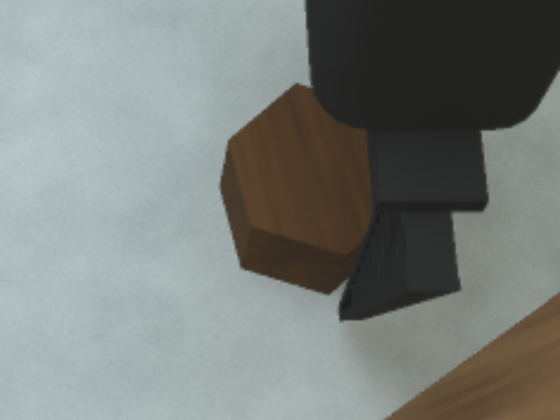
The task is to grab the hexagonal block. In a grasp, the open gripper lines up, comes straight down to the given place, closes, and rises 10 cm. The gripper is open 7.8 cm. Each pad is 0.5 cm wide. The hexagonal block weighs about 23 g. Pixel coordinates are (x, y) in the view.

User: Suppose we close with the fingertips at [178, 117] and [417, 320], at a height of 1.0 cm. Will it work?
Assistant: Yes.
